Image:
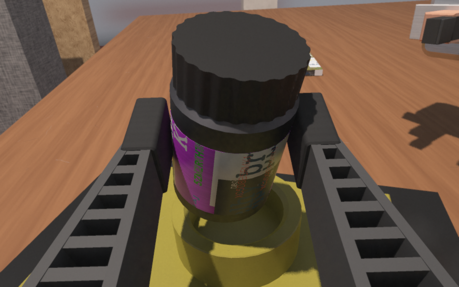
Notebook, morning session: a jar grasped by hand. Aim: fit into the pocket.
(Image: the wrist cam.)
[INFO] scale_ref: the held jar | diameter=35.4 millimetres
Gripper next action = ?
Swing the jar's back end 8° to the left and 15° away from the viewer, pivoting on its lower end. Move the jar 5.0 mm to the right and 6.0 mm away from the viewer. Then push it straight in.
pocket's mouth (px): (235, 203)
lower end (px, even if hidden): (221, 182)
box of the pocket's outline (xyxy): [188, 175, 283, 240]
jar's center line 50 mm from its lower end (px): (238, 65)
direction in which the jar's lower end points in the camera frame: [-0.10, 0.69, 0.71]
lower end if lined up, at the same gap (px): (234, 172)
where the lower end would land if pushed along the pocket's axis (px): (224, 214)
